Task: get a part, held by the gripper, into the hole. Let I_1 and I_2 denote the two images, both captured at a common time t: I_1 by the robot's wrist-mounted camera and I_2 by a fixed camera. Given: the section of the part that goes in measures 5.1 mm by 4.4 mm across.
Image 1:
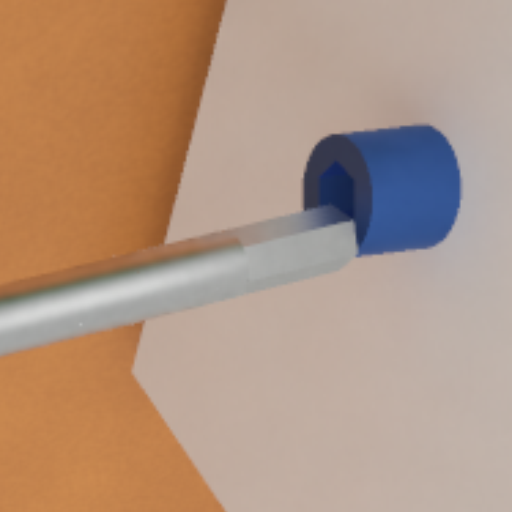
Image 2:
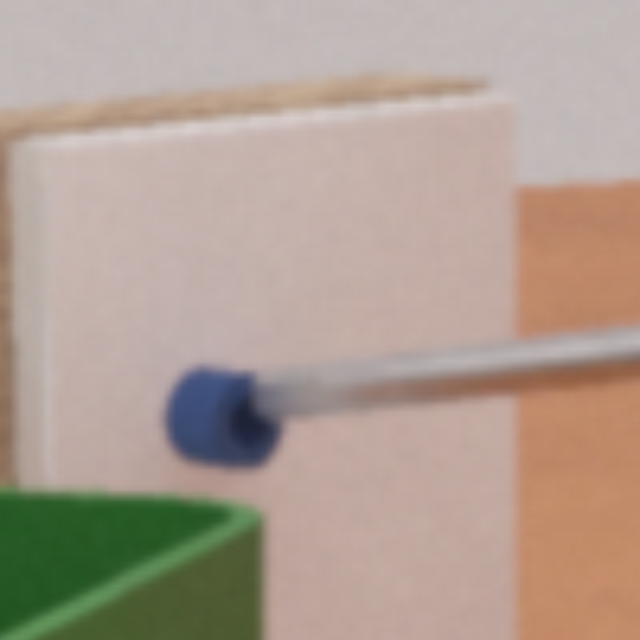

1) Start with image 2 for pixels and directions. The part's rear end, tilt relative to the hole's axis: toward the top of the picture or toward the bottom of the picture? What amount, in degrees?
up, 9 degrees

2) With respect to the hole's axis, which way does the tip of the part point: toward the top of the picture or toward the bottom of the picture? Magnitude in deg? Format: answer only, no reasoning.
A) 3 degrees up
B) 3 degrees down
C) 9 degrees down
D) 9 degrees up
C
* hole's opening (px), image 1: (336, 197)
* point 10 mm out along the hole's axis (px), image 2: (320, 432)

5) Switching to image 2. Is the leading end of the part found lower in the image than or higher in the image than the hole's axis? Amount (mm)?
higher, 2.8 mm

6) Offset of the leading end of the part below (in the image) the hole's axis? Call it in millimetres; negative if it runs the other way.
-2.8
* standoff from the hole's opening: 0.5 mm
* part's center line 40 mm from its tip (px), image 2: (559, 362)
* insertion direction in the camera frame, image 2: [-0.68, -0.25, 0.69]
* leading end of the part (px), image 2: (267, 395)
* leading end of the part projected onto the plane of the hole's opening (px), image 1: (344, 236)

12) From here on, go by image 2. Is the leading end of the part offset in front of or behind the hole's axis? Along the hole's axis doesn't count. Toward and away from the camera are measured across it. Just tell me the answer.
behind

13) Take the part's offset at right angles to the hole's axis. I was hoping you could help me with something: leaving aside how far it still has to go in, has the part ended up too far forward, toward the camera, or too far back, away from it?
back
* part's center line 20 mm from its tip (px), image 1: (111, 293)

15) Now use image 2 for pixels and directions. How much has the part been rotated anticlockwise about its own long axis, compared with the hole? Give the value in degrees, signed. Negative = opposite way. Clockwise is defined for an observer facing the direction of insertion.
3

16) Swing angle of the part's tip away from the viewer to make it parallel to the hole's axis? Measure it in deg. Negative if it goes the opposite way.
-2

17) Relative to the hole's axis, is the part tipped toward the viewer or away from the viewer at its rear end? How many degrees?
toward, 2 degrees
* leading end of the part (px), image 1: (338, 236)
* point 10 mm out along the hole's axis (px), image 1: (213, 211)
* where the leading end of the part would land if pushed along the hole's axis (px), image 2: (263, 395)
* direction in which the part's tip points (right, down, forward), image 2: [-0.68, -0.09, 0.73]
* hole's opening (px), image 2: (249, 422)
